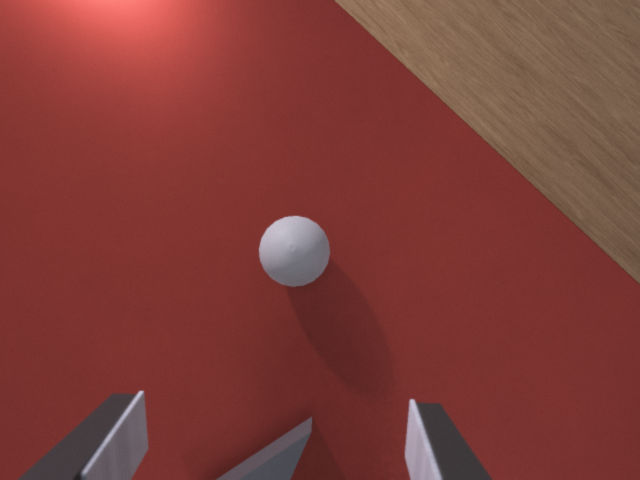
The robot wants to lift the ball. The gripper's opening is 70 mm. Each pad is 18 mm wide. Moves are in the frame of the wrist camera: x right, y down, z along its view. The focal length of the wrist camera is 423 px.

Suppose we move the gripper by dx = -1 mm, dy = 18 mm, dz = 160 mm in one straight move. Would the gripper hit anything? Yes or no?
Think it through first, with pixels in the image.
Path of the gripper's tip: [276, 423] to [301, 343]
Height above the table: 194 mm to 32 mm
Nothing is in the way.
Answer: No

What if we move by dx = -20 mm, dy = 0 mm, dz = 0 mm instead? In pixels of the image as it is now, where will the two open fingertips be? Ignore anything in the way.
[71, 419] and [332, 427]

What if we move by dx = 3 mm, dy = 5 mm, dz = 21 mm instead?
[183, 408] and [403, 415]
